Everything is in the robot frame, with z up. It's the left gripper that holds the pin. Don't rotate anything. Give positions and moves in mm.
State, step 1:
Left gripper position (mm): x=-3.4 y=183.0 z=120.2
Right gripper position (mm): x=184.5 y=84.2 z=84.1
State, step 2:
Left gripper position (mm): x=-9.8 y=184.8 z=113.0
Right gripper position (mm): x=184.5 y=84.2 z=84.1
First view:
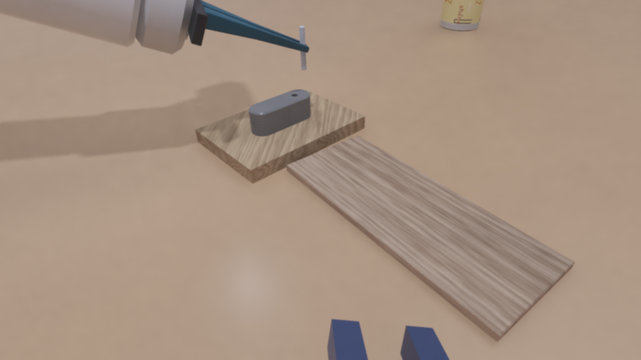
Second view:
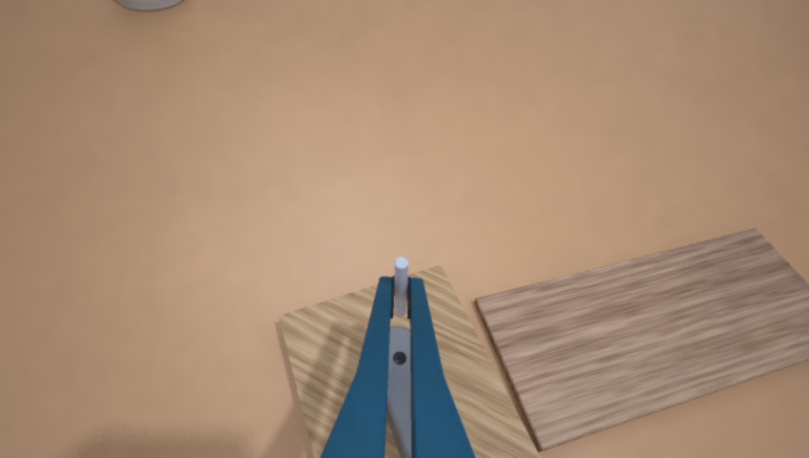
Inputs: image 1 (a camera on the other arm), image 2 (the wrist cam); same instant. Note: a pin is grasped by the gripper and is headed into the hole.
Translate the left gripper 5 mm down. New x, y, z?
x=-9.8 y=184.8 z=108.0
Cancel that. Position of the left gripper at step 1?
x=-3.4 y=183.0 z=120.2
